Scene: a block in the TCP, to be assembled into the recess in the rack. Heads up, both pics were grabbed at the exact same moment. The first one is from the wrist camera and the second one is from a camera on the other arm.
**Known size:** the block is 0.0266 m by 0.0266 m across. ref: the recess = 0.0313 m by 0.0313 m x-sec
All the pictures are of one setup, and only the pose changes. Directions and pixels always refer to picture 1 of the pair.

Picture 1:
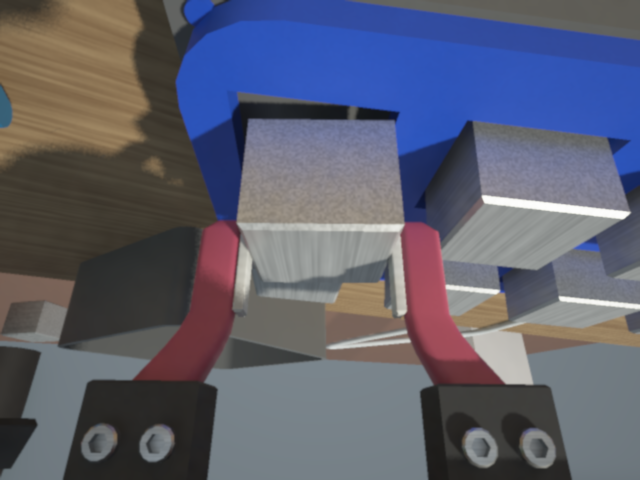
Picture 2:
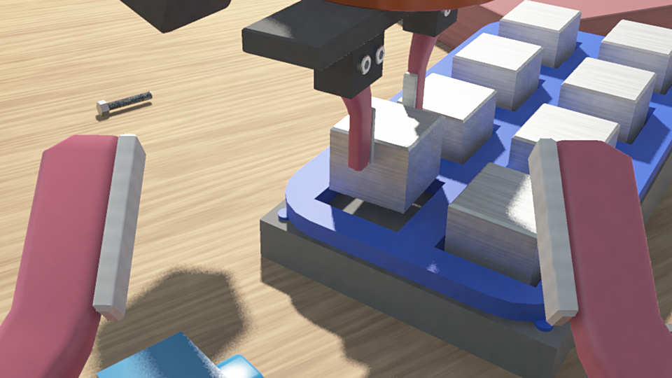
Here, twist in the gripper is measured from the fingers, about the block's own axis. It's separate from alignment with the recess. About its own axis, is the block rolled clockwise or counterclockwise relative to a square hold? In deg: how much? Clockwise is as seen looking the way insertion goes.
0°
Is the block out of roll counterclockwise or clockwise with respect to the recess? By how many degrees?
Counterclockwise, 5°
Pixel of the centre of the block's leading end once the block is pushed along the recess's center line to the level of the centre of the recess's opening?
[321, 157]
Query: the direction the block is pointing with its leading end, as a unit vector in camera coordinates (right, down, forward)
[0.01, -0.91, 0.42]

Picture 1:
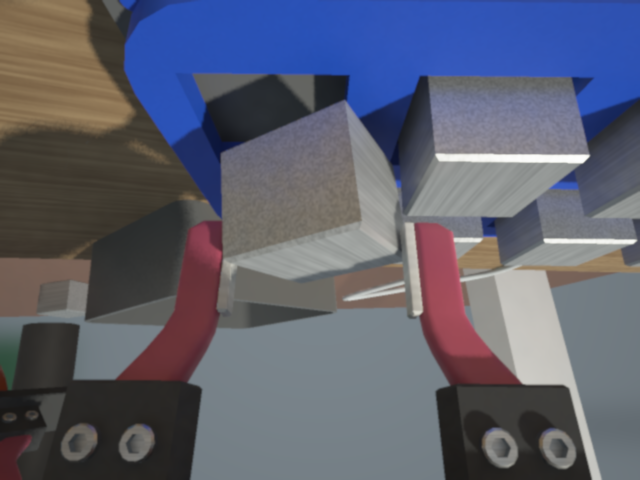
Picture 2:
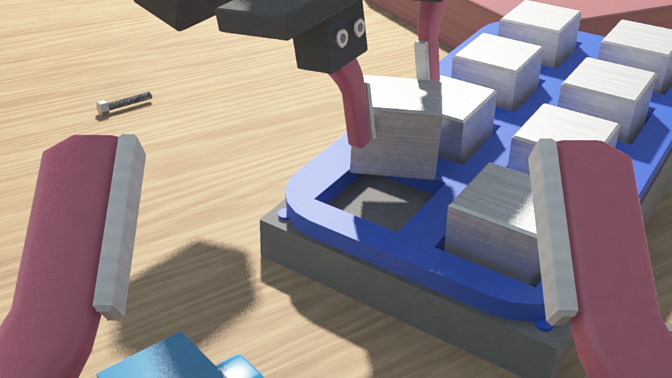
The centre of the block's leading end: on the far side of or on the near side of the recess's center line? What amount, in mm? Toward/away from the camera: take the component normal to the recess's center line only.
Near side, 1.3 mm
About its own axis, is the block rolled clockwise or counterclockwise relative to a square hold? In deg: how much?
Counterclockwise, 28°
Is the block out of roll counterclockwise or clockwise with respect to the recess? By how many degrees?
Counterclockwise, 28°
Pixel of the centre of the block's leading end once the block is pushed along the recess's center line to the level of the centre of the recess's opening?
[313, 126]
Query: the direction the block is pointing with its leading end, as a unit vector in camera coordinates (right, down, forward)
[-0.10, -0.95, 0.30]

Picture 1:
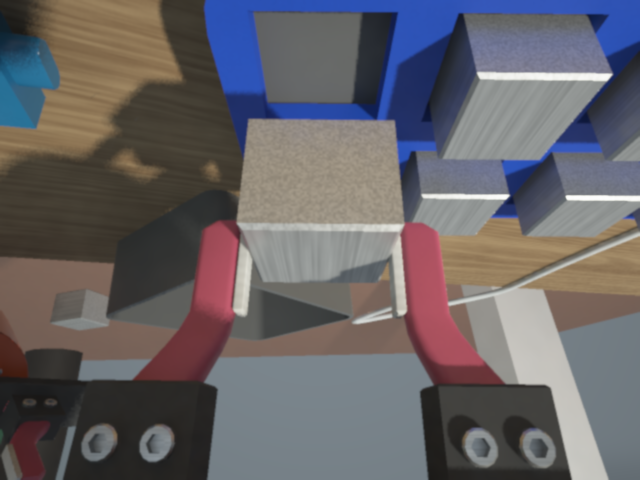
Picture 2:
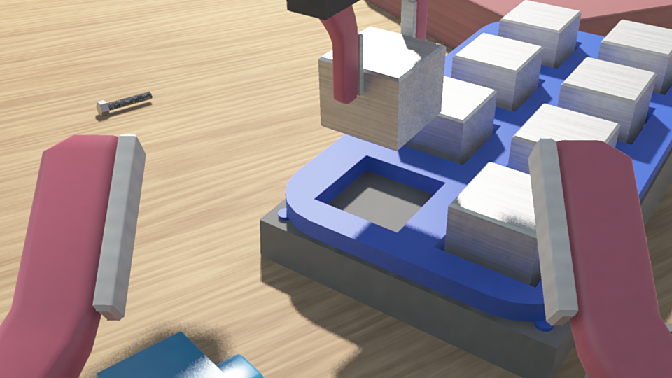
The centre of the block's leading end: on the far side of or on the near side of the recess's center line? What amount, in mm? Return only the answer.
0.0 mm
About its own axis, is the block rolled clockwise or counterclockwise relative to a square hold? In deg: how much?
0°
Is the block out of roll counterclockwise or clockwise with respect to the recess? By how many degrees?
0°
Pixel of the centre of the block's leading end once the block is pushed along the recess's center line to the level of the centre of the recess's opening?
[322, 74]
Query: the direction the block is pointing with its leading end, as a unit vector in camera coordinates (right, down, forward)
[0.01, -0.91, 0.42]

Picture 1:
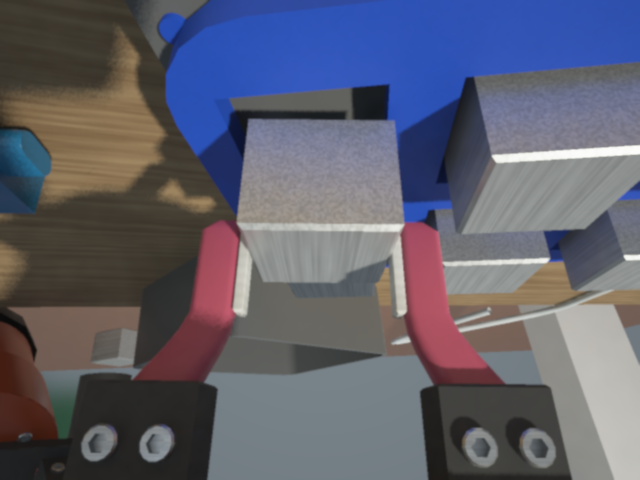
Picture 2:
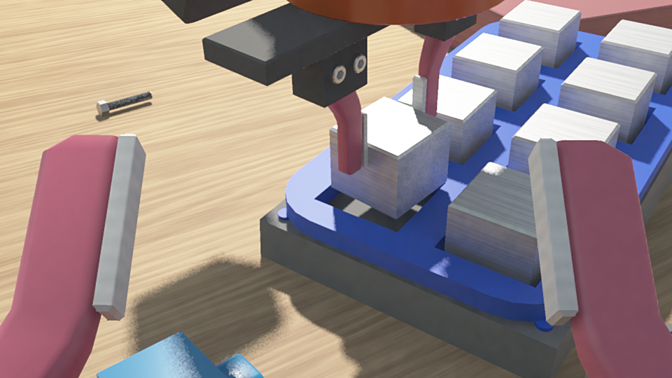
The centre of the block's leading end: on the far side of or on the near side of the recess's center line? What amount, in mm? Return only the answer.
Far side, 1.8 mm
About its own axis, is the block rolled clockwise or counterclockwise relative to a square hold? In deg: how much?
0°
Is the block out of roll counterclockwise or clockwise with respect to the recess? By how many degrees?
Clockwise, 7°
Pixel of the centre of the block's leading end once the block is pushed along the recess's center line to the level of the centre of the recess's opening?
[321, 155]
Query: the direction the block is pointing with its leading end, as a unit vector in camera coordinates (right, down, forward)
[0.01, -0.91, 0.42]

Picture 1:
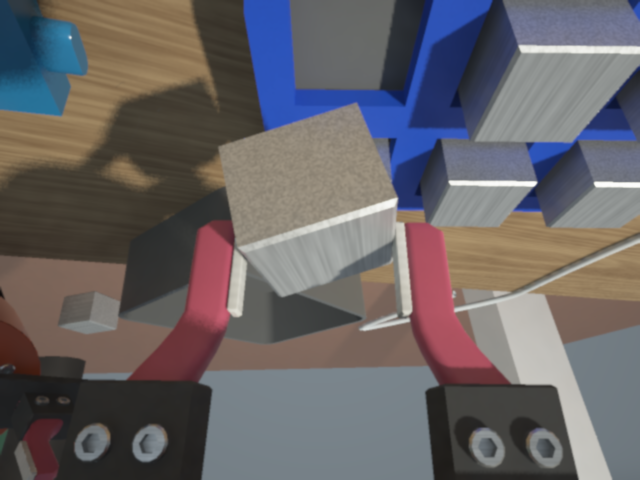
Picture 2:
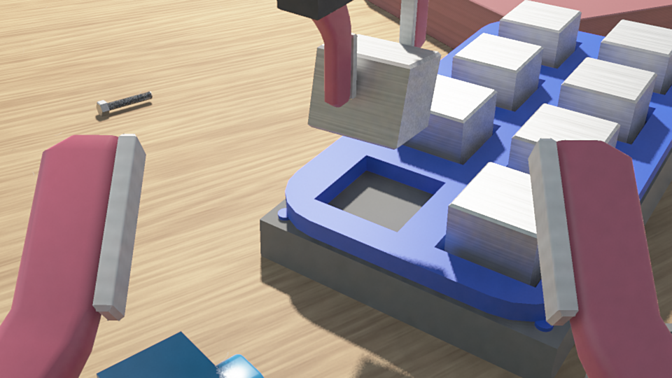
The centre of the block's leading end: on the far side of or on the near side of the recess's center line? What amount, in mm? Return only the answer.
Far side, 3.1 mm
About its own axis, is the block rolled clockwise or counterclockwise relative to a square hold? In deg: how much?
Counterclockwise, 9°
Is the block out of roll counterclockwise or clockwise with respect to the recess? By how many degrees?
Counterclockwise, 9°
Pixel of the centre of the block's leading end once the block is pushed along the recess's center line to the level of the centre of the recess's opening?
[304, 67]
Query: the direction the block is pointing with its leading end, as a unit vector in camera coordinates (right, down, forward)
[-0.26, -0.87, 0.43]

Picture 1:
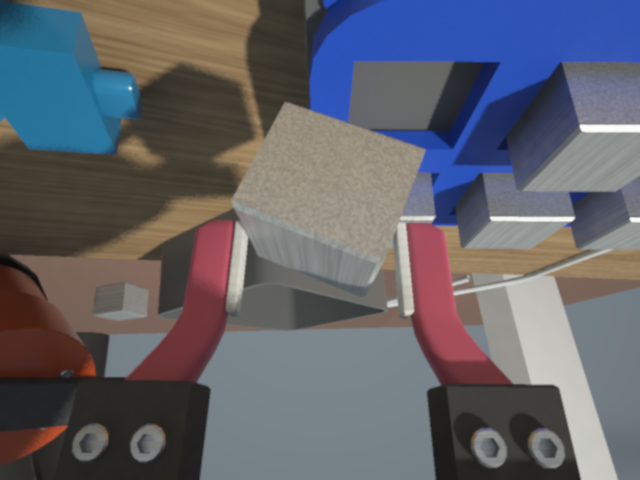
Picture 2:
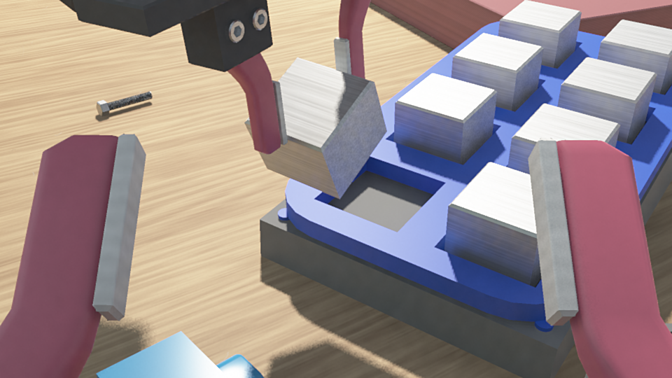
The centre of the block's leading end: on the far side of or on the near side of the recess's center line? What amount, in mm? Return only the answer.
Near side, 11.8 mm
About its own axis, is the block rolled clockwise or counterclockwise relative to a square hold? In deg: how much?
0°
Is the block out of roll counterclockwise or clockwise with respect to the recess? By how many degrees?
0°
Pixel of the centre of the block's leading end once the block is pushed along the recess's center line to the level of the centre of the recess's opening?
[348, 85]
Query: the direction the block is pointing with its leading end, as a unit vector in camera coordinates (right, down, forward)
[0.38, -0.87, 0.30]
